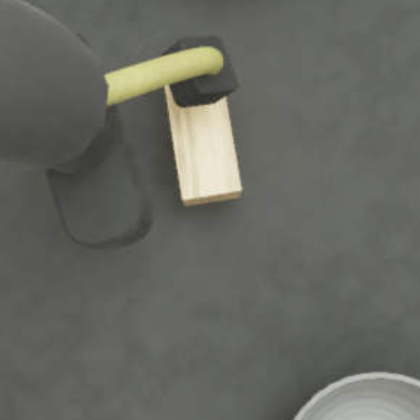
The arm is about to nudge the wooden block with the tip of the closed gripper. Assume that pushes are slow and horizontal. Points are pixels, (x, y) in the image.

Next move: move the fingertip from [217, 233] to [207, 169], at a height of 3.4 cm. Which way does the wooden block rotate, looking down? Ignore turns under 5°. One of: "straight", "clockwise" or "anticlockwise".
straight
